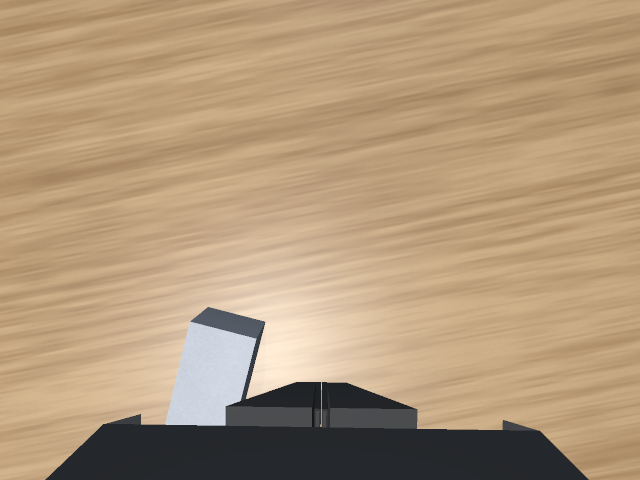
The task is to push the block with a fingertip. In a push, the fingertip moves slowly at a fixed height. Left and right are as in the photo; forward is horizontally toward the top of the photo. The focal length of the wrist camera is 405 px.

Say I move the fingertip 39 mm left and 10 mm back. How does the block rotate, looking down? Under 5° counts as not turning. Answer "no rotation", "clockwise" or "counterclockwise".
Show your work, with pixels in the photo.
The push goes from (321, 405) to (210, 431).
In the photo, it goes mostly left.
The center of mass is at (216, 379).
The push's line passes below the center of mass.
Pushing left, below the center of mass, turns it clockwise.
Answer: clockwise

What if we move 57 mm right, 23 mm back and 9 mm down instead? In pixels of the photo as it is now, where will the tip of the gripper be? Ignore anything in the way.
(475, 455)
